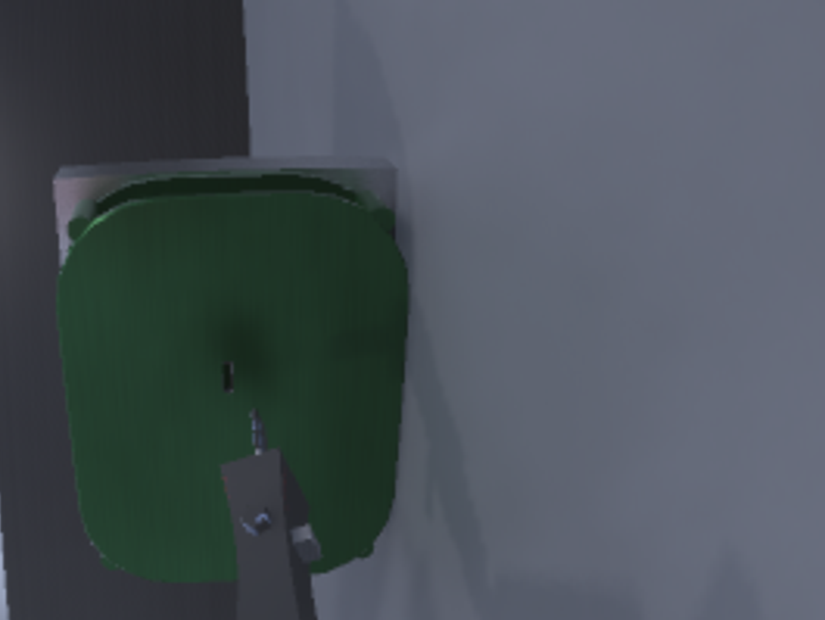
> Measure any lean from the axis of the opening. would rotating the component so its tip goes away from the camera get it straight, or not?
yes
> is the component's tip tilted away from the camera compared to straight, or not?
no
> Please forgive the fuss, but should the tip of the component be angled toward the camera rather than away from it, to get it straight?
No
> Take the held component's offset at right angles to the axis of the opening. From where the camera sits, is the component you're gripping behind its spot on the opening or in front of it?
Behind
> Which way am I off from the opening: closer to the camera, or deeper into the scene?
Deeper into the scene.
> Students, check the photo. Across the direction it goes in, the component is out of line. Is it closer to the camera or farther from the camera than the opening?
Farther
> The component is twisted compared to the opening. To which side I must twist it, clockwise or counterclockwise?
Clockwise
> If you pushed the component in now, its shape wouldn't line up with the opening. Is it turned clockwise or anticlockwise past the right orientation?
It's turned anticlockwise past it.
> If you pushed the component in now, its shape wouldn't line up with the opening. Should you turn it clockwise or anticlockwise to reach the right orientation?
Turn it clockwise.
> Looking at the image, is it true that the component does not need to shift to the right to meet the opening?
Yes
